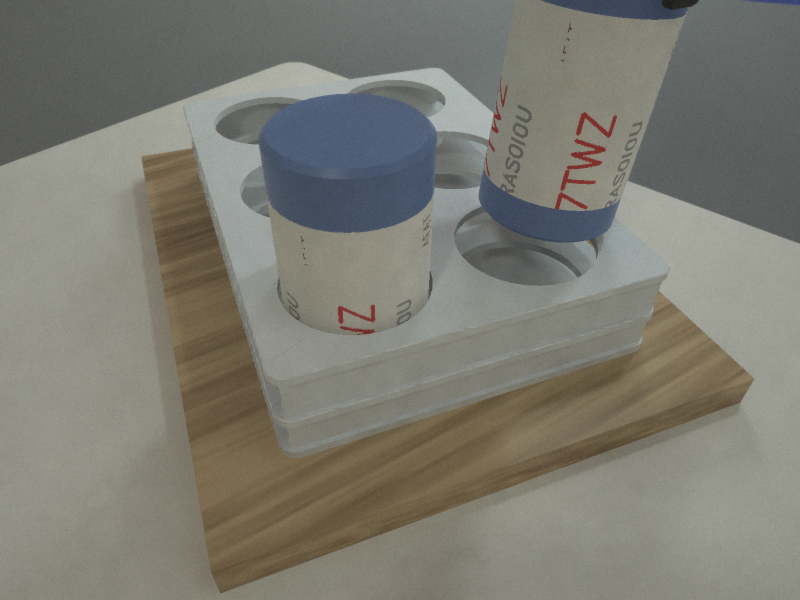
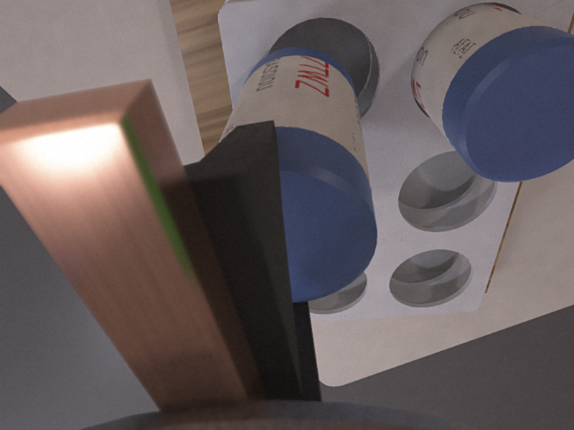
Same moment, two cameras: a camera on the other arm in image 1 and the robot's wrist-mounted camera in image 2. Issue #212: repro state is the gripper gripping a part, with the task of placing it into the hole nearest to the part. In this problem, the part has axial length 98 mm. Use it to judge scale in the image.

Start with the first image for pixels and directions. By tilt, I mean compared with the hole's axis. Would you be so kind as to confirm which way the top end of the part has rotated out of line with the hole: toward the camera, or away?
Away
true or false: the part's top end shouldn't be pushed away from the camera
true
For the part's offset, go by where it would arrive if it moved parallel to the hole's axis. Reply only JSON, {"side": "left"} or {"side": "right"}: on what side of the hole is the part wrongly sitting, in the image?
{"side": "right"}
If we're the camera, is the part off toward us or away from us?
away from us
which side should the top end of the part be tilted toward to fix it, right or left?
left
